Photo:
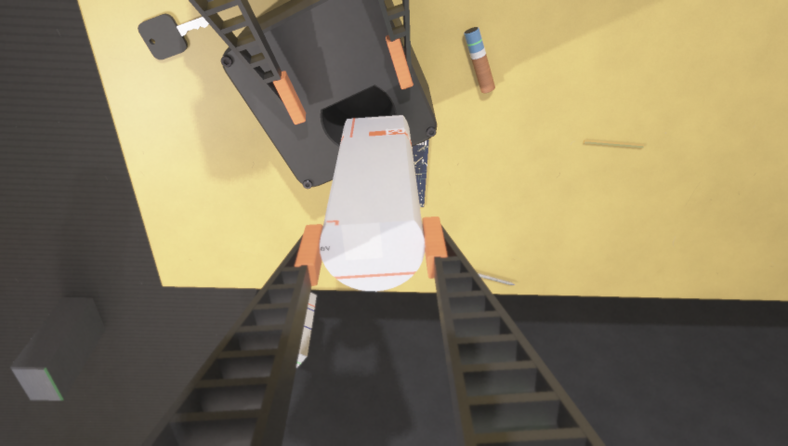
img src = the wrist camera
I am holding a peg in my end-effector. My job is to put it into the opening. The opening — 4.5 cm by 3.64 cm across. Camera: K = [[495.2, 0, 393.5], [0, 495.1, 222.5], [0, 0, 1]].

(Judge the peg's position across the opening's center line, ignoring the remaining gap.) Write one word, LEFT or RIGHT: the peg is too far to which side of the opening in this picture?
RIGHT
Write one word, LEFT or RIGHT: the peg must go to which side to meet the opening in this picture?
LEFT
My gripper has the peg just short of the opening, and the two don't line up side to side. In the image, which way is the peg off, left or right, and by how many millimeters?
Right, 11.2 mm
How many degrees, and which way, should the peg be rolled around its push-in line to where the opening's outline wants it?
21° counterclockwise.
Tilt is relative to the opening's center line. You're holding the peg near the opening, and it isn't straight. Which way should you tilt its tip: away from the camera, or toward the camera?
toward
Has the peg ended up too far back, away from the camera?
Yes
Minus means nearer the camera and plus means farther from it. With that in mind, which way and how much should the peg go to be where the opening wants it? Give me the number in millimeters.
-3.9 mm
